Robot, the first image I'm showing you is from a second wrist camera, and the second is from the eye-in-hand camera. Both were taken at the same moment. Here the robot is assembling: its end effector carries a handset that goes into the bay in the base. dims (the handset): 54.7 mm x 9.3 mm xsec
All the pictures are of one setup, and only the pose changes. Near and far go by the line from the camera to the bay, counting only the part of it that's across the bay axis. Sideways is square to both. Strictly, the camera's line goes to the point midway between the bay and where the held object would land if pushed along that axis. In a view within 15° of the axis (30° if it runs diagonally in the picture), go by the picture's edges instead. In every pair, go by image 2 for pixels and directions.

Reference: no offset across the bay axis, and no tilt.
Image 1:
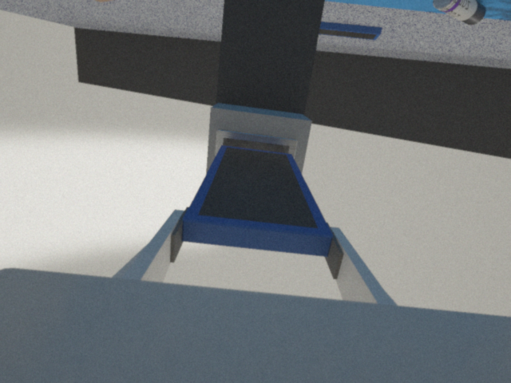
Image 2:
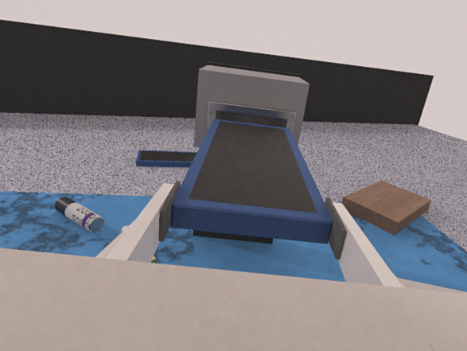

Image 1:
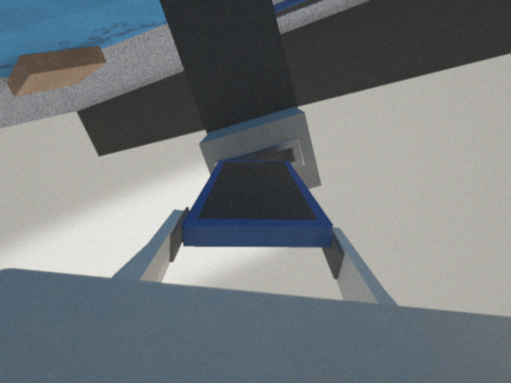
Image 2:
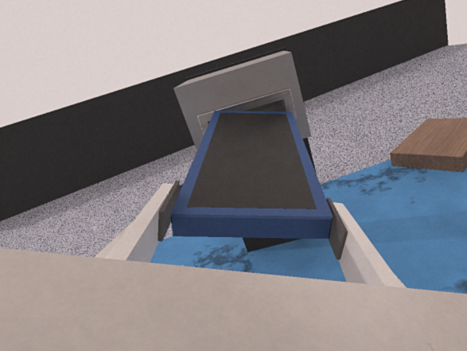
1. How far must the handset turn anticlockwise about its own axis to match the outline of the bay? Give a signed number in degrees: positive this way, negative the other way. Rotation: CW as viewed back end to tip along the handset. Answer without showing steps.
17
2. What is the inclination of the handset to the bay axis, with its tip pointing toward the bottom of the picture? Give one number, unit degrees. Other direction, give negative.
-4
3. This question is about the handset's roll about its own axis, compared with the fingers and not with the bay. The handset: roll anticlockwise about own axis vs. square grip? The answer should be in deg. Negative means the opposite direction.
6
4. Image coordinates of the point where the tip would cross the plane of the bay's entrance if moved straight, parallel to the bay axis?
(253, 116)
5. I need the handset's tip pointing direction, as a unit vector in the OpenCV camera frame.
[0.00, -0.42, 0.91]
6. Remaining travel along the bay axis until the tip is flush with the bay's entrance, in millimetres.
Can't tell exactly from this far: about 0 to 21 mm. A closer look would settle it.

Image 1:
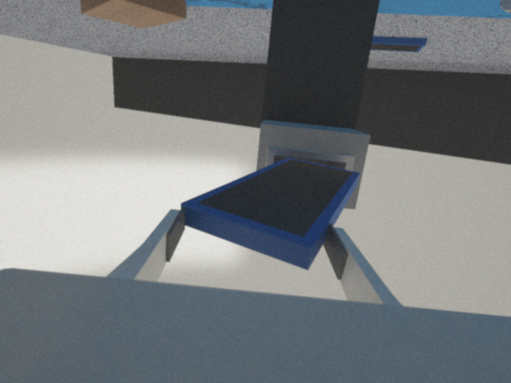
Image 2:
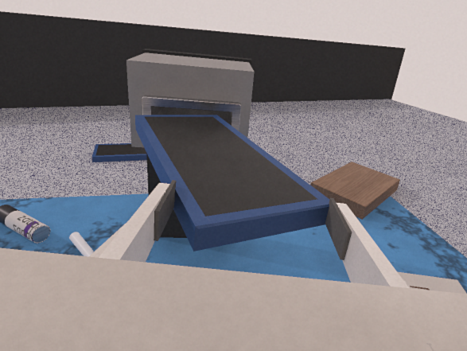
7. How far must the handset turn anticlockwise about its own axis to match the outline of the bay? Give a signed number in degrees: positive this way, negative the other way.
2
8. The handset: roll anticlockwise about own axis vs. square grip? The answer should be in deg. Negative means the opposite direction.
0
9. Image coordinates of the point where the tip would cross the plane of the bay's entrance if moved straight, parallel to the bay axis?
(180, 116)
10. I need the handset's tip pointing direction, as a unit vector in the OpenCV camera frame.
[-0.45, -0.38, 0.81]
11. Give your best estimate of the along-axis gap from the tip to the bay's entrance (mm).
13.1

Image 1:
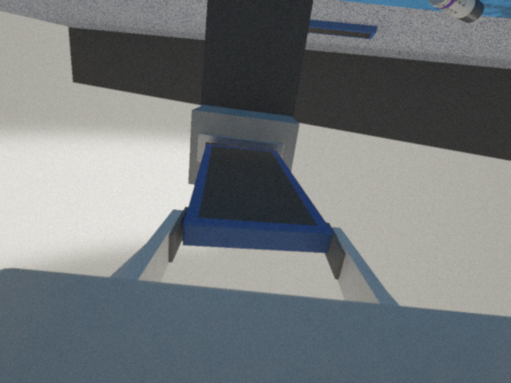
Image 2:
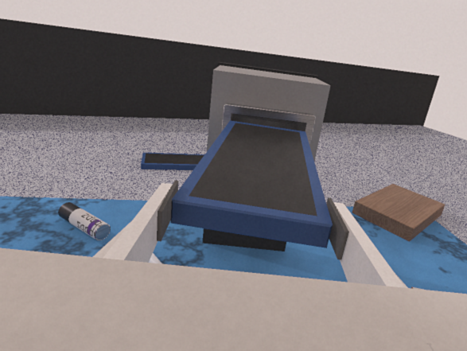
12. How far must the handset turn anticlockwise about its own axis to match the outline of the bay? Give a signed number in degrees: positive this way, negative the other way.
0
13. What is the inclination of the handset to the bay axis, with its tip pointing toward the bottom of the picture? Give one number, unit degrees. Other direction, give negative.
1
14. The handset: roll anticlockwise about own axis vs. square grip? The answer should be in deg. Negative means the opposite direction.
0
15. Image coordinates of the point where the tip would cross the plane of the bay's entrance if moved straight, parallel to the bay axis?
(266, 128)
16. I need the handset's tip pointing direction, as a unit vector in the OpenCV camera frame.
[0.08, -0.33, 0.94]
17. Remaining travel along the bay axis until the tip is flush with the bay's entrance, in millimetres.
Can't tell exactly from this far: about 5 to 29 mm. A closer look would settle it.

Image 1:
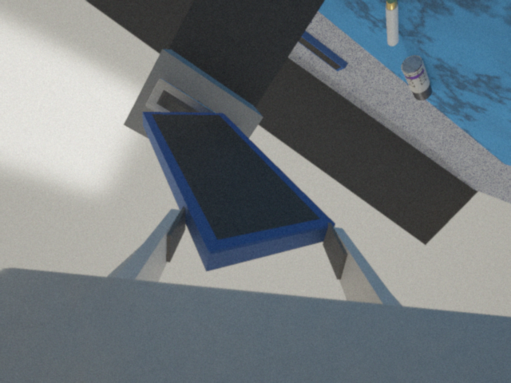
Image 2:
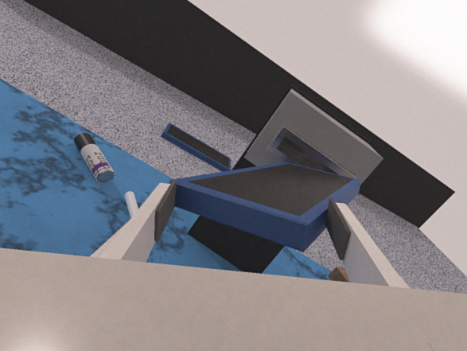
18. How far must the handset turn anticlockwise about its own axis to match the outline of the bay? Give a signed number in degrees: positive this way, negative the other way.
-27
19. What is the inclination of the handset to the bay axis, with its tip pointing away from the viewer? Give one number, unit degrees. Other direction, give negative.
15
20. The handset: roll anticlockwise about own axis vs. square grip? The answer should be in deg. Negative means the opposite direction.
-3
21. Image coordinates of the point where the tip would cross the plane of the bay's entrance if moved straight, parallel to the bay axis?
(318, 169)
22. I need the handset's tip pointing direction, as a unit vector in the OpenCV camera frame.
[0.43, -0.05, 0.90]
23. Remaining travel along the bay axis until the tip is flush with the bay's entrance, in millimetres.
Can't tell exactly from this far: about 13 to 38 mm. A closer look would settle it.

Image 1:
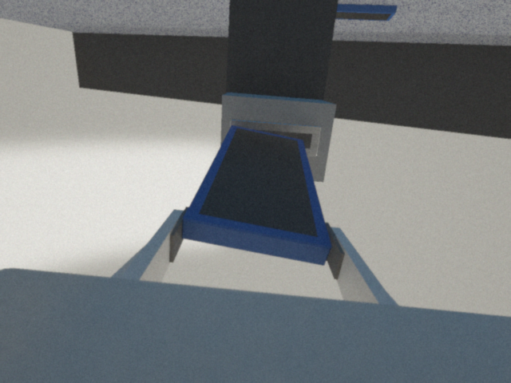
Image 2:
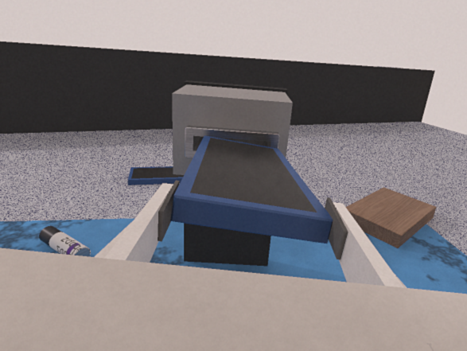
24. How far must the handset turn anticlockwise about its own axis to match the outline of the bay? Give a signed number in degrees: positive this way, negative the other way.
7
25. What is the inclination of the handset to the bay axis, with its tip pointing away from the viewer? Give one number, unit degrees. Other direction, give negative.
7
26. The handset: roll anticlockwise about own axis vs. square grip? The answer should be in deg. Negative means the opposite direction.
-4
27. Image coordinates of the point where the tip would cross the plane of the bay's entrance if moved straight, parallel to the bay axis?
(240, 147)
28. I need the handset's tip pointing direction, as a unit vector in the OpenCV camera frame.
[-0.08, -0.23, 0.97]
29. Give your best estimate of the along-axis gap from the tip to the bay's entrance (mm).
2.6
